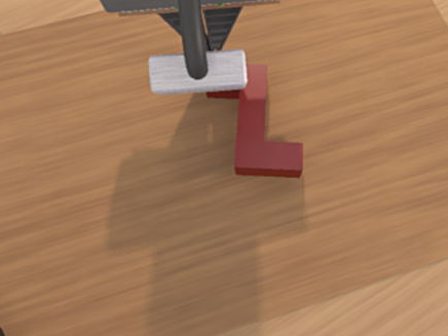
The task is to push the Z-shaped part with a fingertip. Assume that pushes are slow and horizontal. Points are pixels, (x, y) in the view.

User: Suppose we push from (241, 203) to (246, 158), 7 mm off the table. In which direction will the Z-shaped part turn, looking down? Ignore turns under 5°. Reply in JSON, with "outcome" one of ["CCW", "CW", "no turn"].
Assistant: {"outcome": "no turn"}

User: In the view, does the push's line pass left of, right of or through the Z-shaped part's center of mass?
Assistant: Through it

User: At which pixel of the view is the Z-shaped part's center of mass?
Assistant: (252, 118)
